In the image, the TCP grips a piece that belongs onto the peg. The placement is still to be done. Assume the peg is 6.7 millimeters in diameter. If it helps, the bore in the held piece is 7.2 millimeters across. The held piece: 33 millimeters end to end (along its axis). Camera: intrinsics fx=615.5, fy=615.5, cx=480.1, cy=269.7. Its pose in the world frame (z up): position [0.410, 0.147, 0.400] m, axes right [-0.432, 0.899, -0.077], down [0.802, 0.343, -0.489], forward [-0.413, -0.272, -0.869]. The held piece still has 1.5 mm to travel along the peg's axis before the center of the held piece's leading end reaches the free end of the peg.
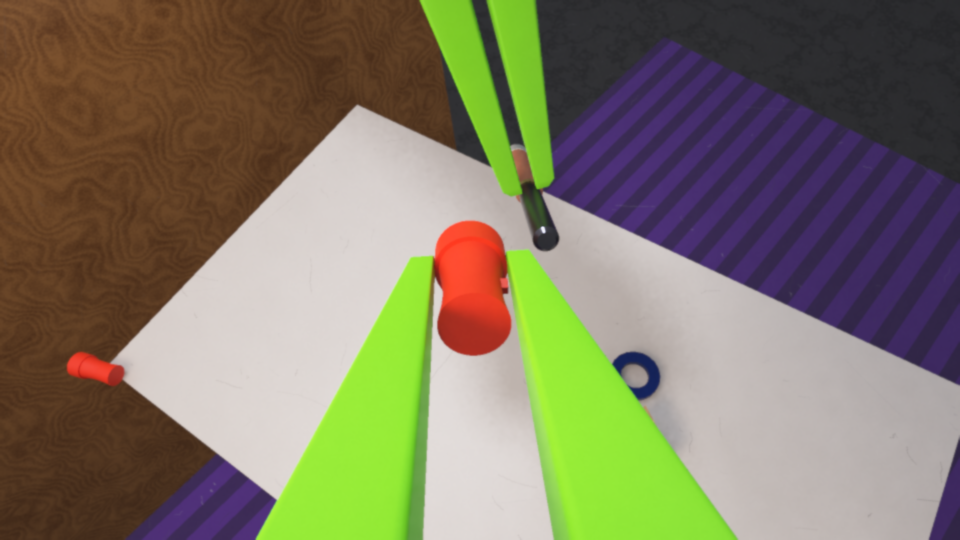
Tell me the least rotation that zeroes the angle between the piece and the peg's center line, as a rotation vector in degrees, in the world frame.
[1, -2, 0]
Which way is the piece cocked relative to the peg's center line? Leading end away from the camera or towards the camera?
towards
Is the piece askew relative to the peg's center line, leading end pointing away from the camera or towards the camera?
towards
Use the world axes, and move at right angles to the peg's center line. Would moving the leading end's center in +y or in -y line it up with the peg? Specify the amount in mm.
+y, 16.4 mm
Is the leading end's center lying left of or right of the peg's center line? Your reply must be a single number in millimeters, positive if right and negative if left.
-19.1
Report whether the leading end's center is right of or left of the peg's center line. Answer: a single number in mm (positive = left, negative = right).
19.1
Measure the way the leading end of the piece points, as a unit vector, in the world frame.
[-0.72, -0.44, -0.54]
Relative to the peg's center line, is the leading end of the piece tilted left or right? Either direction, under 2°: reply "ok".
ok
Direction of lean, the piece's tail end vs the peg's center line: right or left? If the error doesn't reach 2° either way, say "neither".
neither
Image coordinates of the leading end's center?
[469, 251]
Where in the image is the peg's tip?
[546, 240]
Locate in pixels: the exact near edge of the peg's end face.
[545, 232]
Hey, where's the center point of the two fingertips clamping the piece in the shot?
[470, 260]
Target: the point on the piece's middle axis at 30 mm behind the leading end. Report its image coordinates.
[473, 317]
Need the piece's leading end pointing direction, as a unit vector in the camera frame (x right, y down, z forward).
[-0.04, -0.47, 0.88]
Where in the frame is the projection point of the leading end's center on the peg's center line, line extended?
[547, 243]
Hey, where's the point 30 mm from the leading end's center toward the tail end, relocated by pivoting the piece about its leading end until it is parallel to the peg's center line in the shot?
[473, 311]
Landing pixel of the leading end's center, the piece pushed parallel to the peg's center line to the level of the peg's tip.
[469, 249]
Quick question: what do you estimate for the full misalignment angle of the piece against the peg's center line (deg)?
3°
